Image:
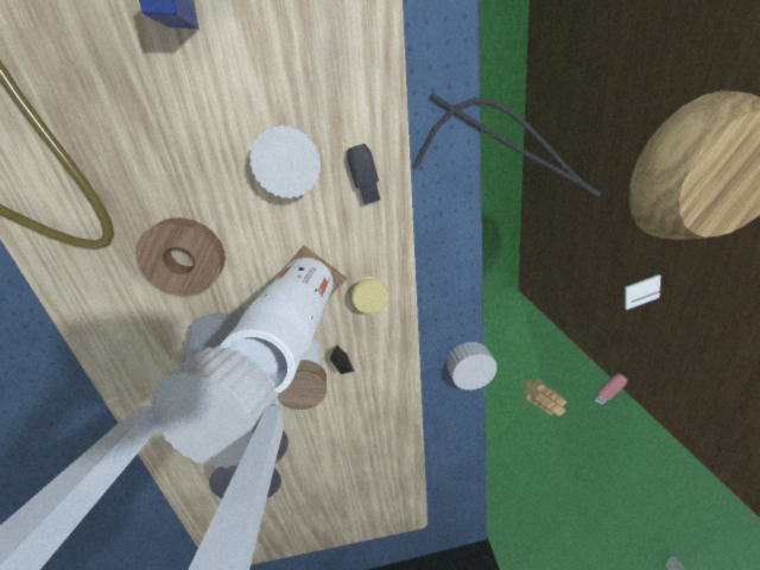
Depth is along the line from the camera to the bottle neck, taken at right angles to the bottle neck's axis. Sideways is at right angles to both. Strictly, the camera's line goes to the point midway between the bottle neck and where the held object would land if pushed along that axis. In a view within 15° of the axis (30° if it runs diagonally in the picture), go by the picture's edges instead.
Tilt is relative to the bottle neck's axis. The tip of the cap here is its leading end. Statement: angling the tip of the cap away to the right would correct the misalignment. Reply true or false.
false
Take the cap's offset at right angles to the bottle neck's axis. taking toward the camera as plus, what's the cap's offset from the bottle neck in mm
-5 mm
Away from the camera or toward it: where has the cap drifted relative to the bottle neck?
Away from it
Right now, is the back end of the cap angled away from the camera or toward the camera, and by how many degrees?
Away from the camera, 7 degrees
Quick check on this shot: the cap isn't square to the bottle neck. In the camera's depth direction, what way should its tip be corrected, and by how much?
Away from the camera, 7°
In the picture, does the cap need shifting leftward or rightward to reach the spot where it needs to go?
It needs shifting rightward.
